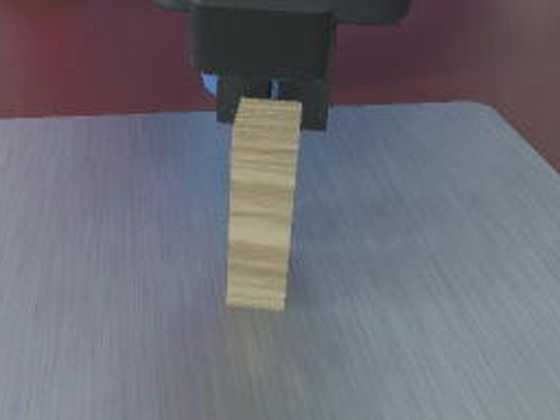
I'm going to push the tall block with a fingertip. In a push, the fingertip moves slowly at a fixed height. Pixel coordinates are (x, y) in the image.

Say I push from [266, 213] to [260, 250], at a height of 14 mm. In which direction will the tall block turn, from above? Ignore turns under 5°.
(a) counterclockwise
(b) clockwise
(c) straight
c
